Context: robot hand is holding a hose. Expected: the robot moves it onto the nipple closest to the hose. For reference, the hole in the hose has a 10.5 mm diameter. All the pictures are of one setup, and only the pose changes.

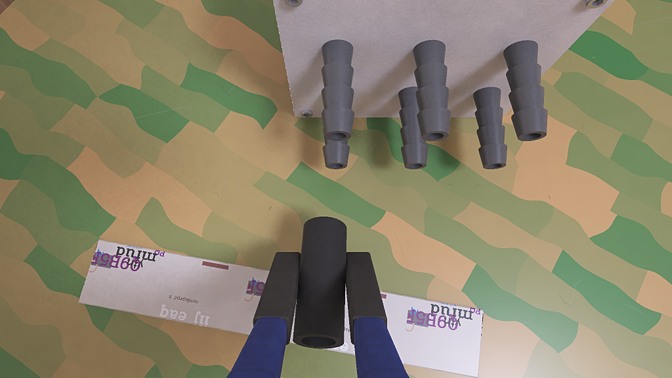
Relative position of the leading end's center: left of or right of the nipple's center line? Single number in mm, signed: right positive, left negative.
-4
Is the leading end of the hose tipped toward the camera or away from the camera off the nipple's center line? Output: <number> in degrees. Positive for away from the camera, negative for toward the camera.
21
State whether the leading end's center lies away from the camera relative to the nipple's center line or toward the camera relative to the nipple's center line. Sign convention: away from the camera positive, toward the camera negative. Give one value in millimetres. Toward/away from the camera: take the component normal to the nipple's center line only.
0
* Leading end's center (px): x=325, y=227
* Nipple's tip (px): x=336, y=166
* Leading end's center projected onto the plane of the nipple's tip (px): x=325, y=166

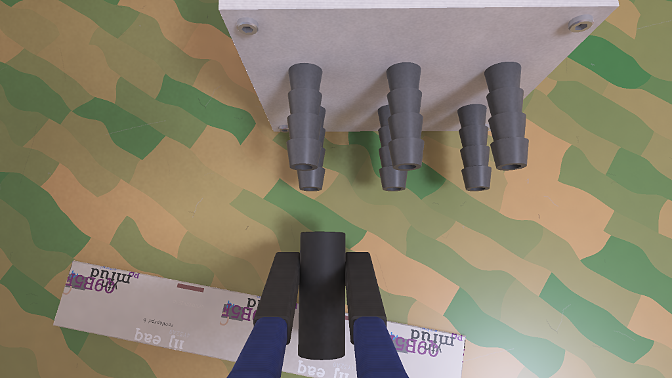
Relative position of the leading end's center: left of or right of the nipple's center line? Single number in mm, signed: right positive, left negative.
4
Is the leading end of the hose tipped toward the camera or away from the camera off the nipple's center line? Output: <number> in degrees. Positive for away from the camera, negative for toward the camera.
-3
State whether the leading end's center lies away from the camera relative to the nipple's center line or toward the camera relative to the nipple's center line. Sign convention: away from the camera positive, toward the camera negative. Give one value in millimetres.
-1
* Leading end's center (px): x=322, y=232
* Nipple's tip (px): x=310, y=189
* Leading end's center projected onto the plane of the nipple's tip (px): x=323, y=188

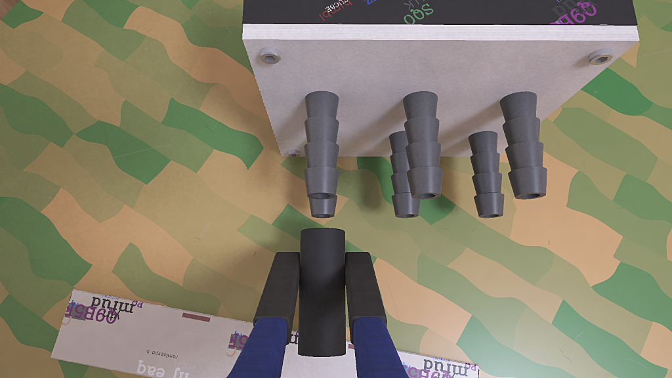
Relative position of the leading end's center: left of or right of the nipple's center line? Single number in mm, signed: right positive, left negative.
0
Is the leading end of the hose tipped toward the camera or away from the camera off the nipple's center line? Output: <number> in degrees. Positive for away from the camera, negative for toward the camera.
0
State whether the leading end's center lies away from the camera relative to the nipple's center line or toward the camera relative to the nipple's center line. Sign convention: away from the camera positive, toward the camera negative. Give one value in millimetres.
0
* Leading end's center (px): x=322, y=231
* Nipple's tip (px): x=322, y=216
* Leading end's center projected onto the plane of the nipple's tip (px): x=322, y=216
